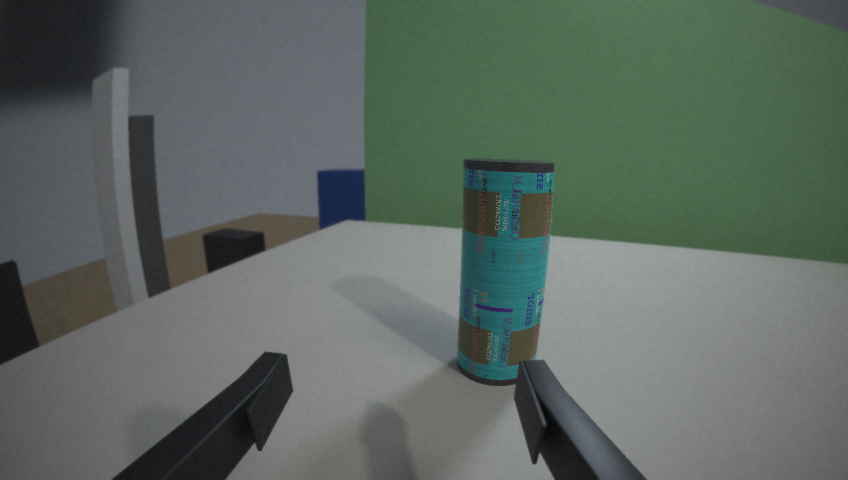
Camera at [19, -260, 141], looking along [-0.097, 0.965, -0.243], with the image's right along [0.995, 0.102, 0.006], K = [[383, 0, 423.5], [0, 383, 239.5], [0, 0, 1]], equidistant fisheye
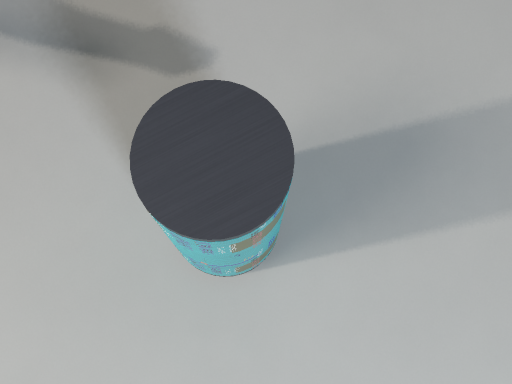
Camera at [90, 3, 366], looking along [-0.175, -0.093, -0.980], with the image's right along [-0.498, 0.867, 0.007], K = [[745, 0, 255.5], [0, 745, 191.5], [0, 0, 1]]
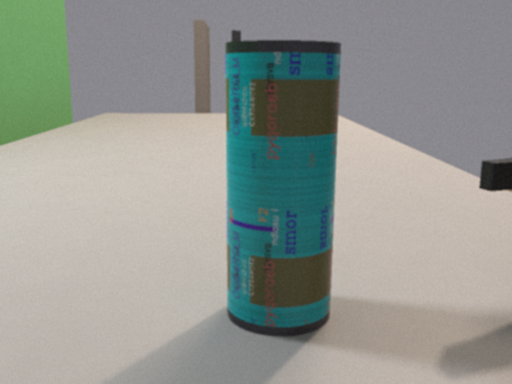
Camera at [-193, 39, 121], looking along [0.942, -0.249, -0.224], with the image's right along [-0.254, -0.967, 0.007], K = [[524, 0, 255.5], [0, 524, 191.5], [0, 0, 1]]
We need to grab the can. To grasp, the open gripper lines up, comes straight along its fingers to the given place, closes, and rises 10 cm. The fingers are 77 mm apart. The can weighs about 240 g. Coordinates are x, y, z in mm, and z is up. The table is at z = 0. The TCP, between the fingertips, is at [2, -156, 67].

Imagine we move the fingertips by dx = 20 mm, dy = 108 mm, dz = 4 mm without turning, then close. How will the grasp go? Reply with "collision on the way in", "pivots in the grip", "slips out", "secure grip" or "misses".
collision on the way in

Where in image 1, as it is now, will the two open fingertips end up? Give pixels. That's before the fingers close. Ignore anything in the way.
[398, 269] and [528, 270]
